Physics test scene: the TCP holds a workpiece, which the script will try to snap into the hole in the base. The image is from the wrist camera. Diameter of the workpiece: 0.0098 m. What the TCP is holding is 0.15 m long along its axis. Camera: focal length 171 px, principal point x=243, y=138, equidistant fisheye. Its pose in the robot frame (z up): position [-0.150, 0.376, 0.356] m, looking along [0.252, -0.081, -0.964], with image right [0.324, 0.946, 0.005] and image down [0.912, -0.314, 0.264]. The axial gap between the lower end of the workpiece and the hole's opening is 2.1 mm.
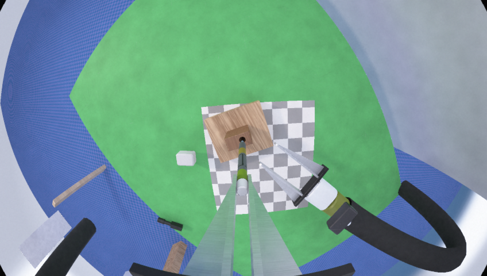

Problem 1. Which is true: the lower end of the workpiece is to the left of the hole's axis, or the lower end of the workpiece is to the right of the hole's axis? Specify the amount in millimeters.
0.0 mm
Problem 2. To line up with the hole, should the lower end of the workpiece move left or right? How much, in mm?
0.0 mm
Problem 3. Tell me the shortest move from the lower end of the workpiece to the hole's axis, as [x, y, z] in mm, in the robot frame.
[0.0, 0.0, 0.0]
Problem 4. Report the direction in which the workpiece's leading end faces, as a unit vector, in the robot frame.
[0.00, 0.00, -1.00]
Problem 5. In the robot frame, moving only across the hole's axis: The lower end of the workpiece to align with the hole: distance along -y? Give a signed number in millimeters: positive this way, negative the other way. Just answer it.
0.0
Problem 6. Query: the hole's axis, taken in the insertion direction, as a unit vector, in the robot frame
[0.00, 0.00, -1.00]
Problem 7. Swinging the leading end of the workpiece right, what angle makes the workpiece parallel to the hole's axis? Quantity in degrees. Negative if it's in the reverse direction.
0
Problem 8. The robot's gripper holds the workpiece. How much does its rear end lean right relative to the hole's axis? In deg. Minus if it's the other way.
0
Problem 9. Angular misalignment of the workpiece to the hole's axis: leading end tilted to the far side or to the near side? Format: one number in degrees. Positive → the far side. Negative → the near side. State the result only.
0
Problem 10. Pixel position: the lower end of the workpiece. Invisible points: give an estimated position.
x=242, y=140
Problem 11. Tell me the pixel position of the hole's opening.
x=242, y=140
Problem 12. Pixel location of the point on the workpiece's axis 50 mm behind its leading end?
x=242, y=150
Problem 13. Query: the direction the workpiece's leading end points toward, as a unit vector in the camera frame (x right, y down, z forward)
[-0.01, -0.26, 0.96]
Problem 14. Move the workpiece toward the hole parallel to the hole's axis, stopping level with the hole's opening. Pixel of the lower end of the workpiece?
x=242, y=140
